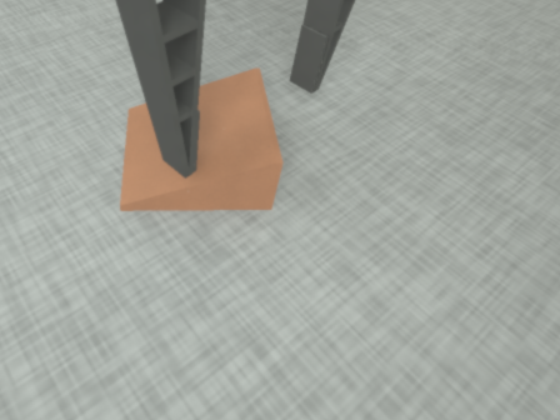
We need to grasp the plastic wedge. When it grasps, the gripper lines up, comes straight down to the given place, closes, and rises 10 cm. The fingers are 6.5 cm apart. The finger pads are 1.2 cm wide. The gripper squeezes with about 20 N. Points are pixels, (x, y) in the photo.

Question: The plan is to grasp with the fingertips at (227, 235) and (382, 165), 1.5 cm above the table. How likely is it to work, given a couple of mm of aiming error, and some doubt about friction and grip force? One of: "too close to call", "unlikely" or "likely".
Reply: unlikely
